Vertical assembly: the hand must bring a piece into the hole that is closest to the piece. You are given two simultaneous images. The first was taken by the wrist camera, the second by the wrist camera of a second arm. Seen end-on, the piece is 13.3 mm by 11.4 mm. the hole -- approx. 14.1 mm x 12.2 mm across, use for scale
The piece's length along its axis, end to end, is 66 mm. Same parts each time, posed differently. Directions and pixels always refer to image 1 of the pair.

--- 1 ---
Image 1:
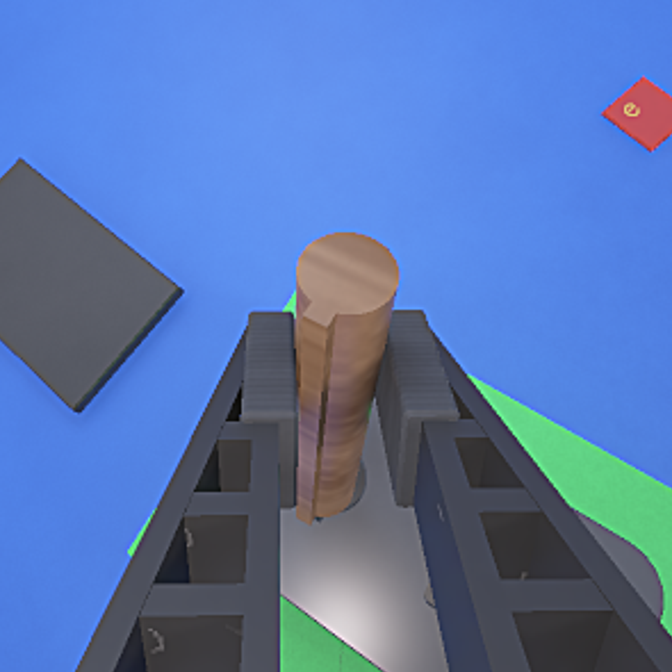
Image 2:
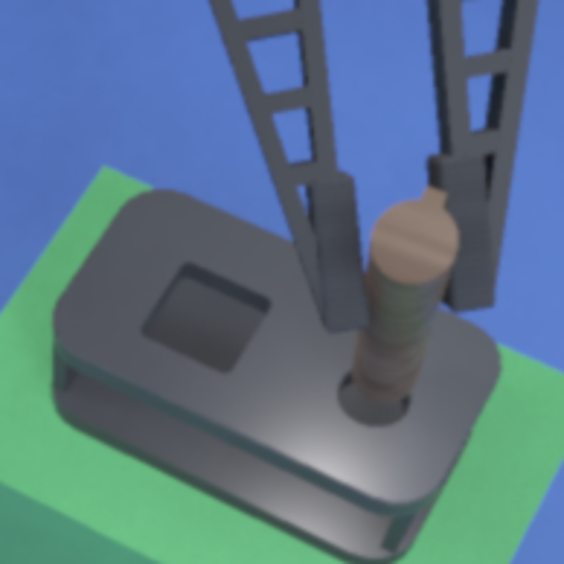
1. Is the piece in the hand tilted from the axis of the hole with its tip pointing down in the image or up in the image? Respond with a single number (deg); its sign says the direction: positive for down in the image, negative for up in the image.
17
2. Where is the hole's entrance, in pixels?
[332, 476]
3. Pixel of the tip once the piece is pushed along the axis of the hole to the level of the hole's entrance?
[326, 486]

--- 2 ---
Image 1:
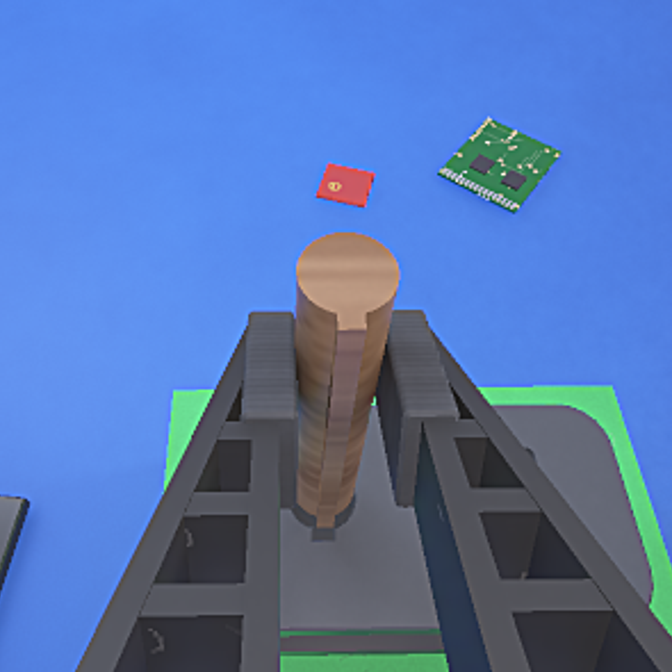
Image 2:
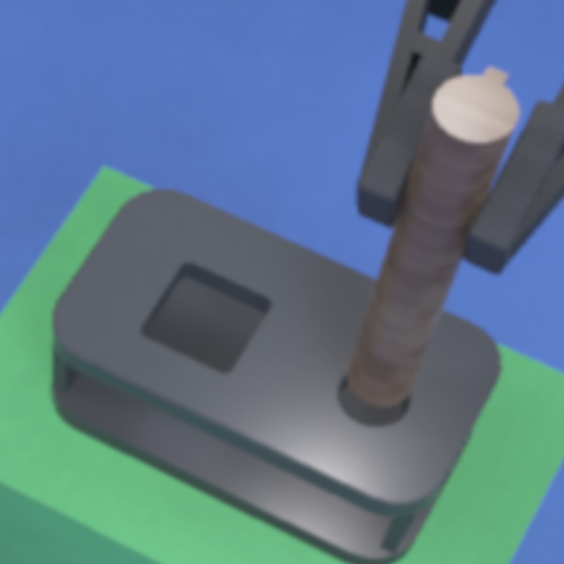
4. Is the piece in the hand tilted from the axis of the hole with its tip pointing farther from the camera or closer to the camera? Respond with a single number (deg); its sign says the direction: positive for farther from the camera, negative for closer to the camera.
0
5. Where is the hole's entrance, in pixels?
[322, 495]
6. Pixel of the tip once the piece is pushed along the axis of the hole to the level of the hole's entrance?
[322, 495]

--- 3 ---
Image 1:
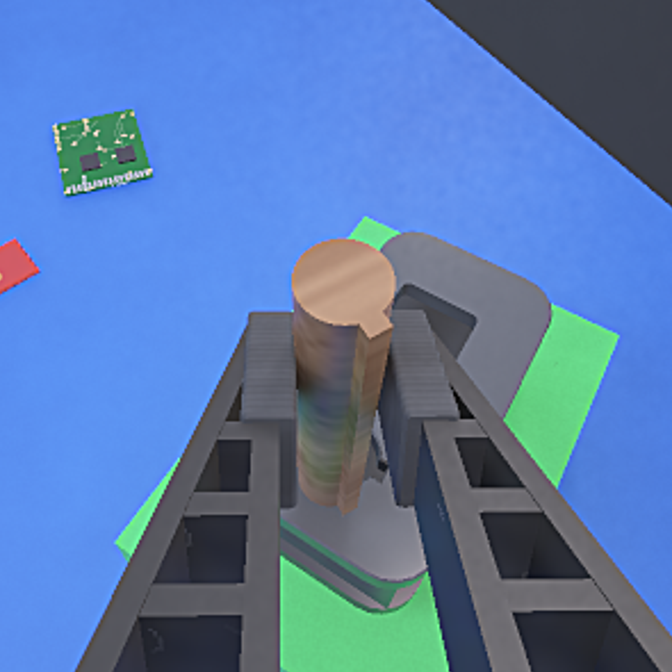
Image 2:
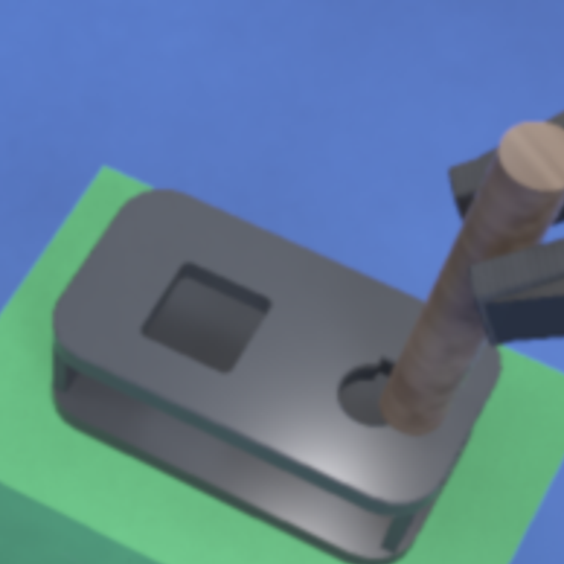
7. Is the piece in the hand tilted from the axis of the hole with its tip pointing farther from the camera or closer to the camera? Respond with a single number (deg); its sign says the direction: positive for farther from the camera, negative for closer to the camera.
3
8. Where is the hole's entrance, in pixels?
[348, 450]
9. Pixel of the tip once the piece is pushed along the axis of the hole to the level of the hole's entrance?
[328, 479]

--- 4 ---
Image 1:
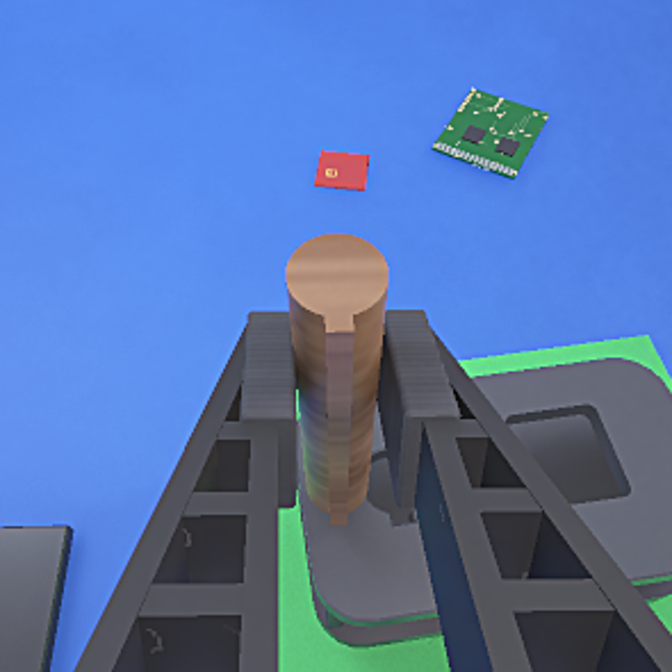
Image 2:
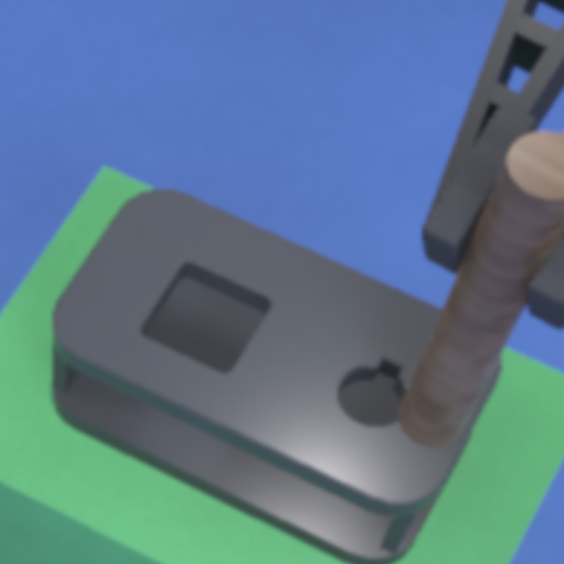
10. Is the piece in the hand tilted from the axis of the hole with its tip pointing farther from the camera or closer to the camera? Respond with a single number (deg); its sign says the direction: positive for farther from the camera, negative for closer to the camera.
0
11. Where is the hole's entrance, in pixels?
[393, 479]
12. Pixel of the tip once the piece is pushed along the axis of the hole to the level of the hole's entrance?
[336, 486]

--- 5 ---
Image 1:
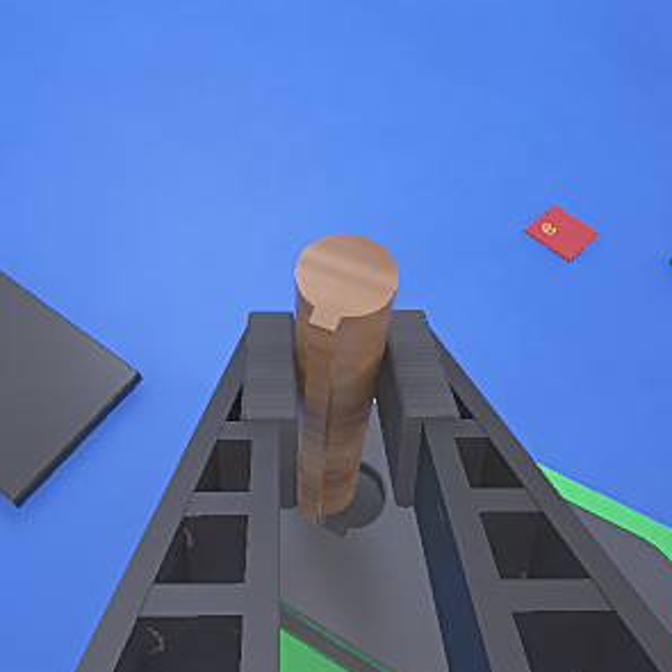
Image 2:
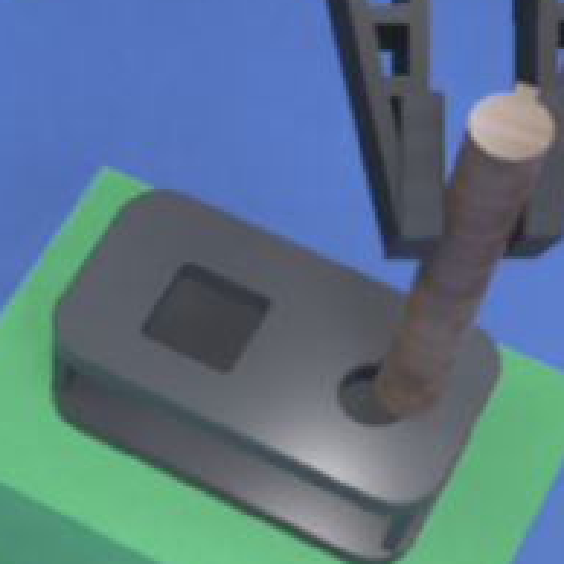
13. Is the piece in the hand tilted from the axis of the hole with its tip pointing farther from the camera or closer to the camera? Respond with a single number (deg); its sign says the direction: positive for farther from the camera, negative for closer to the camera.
0
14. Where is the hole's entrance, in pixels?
[352, 492]
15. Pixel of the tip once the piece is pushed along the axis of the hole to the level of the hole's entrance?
[323, 488]
